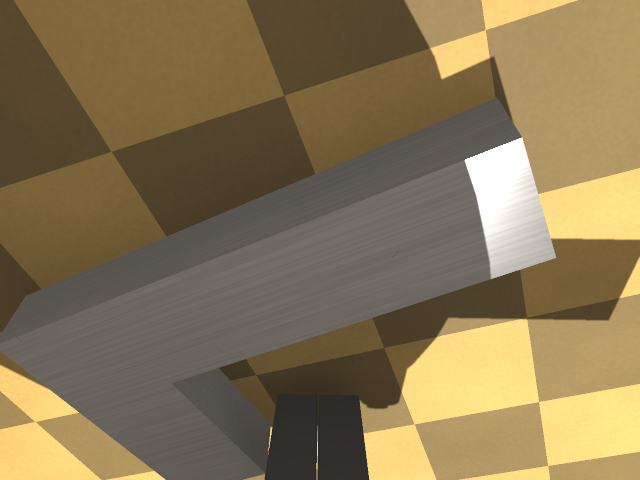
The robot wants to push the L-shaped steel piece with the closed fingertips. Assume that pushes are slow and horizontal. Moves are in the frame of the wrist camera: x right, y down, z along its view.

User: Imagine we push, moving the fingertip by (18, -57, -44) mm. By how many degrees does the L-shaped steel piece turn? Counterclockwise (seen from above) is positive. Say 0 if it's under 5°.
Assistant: 30
